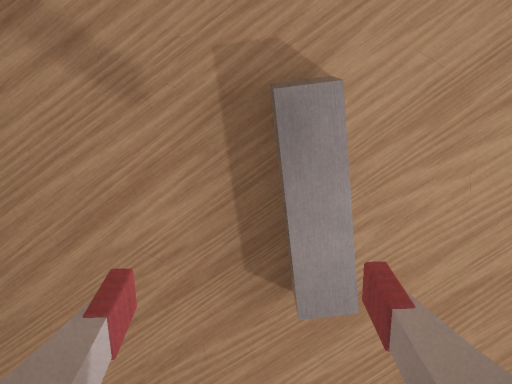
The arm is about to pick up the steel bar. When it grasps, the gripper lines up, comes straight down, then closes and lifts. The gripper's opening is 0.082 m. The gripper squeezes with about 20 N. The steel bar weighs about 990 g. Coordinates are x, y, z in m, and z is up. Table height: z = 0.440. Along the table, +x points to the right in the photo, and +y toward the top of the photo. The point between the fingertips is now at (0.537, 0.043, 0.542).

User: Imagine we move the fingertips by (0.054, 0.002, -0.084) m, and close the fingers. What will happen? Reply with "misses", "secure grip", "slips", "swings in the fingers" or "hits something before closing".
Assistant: secure grip

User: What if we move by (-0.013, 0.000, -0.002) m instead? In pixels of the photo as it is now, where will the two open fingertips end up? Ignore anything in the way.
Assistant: (101, 285) and (326, 279)

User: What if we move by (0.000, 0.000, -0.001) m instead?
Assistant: (136, 287) and (362, 280)

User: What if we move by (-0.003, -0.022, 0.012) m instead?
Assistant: (125, 362) and (359, 354)
